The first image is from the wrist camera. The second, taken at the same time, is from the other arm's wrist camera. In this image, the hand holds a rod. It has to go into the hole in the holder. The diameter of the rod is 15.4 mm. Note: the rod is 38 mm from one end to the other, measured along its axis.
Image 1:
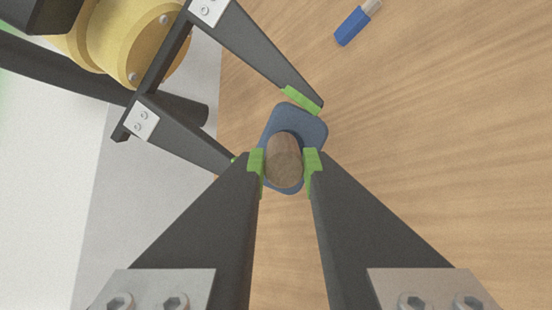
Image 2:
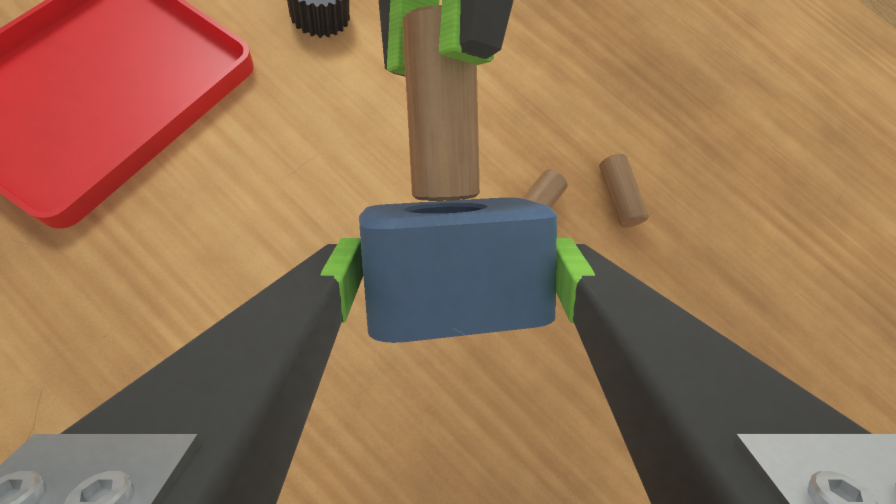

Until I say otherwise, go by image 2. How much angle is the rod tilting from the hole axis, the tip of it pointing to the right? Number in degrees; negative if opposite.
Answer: 0
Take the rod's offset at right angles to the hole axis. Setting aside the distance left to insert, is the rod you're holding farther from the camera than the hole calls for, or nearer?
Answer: Nearer
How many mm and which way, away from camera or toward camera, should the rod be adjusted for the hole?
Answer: 2.8 mm away from the camera.
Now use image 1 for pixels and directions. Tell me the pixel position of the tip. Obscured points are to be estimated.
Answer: [282, 146]
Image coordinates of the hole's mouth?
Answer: [287, 148]
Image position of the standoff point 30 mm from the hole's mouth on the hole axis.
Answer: [289, 165]
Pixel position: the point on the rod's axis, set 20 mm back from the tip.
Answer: [283, 157]
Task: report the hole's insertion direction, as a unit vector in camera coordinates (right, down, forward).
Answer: [0.01, -0.26, 0.97]
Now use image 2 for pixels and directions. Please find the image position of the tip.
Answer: [446, 197]
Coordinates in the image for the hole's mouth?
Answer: [445, 207]
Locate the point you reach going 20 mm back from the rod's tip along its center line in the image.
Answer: [442, 105]
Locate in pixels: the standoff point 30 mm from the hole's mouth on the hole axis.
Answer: [440, 71]
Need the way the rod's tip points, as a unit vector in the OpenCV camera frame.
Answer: [0.04, 0.98, 0.22]
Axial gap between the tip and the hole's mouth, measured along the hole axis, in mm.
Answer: 2.7 mm
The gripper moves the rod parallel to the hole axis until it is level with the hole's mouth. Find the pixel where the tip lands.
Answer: [446, 209]
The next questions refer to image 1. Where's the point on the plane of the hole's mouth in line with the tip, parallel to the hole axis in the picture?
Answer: [282, 145]
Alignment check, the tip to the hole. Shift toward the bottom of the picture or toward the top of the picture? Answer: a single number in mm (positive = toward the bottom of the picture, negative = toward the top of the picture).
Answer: 1.4
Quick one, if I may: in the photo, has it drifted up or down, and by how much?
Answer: Up, 1.4 mm
